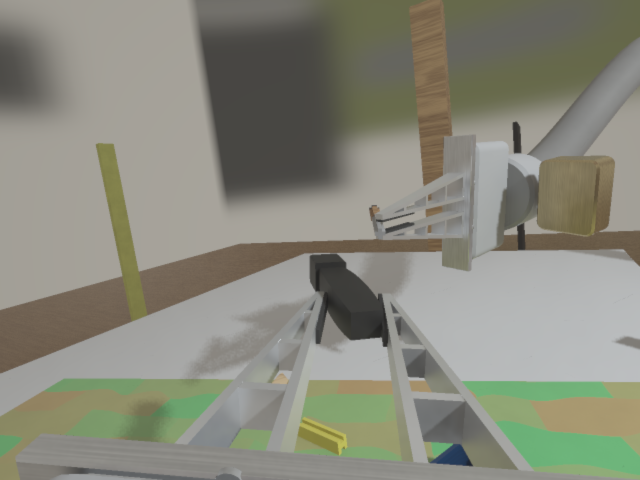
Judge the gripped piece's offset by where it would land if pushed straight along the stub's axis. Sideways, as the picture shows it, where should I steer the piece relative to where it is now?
Further right
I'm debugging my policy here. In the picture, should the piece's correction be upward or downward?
Upward
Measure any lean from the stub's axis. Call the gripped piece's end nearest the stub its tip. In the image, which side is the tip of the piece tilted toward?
Left
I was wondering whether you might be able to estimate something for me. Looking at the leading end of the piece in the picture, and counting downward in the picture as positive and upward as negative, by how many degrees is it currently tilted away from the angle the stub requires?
+3°
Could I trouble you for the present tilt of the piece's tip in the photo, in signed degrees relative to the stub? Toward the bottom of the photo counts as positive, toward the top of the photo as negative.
+3°
